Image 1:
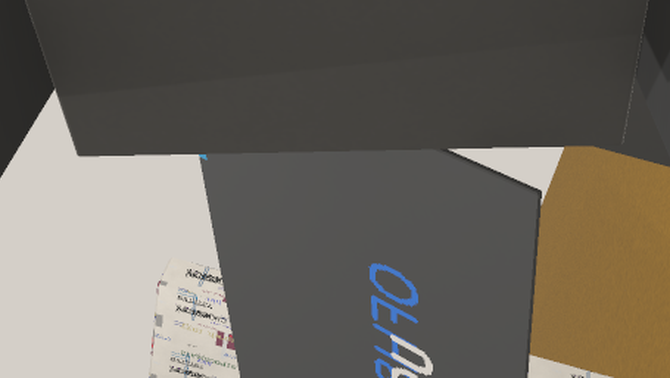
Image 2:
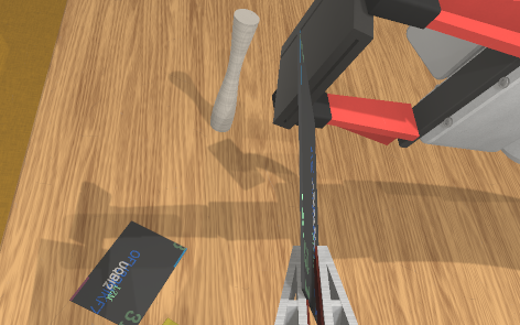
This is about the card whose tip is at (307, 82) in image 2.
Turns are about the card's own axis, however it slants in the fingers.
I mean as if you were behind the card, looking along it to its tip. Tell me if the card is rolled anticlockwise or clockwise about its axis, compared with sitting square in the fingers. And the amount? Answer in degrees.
9° anticlockwise
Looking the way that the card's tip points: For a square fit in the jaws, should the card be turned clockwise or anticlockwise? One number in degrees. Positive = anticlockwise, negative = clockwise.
-9
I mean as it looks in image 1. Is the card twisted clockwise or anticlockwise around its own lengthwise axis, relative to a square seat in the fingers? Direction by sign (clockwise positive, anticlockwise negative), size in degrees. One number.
9
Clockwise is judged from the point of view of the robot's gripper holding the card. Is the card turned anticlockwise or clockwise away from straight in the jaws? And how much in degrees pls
9° anticlockwise
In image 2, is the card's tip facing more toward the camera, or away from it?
away
